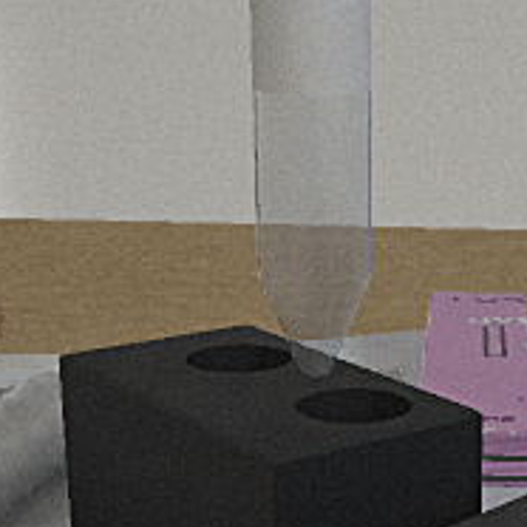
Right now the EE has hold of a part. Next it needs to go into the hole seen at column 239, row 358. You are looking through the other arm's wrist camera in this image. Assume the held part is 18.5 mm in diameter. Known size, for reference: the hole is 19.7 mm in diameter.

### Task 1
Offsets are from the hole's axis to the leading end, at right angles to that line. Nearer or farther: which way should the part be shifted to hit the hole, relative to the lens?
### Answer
Farther
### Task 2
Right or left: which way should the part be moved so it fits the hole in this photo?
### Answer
left
